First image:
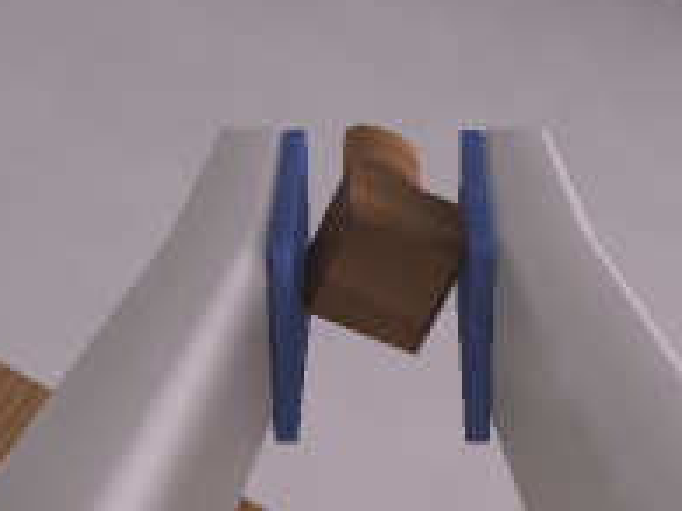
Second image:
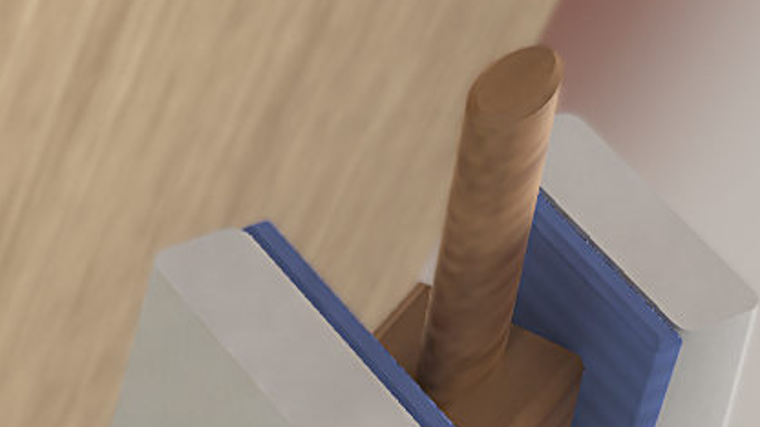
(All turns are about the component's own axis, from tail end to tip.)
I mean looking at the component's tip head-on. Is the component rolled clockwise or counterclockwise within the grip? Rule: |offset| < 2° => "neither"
counterclockwise
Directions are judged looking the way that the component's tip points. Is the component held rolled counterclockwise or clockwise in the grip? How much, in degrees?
clockwise, 25°
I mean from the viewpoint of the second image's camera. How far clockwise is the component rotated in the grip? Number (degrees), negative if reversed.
-25
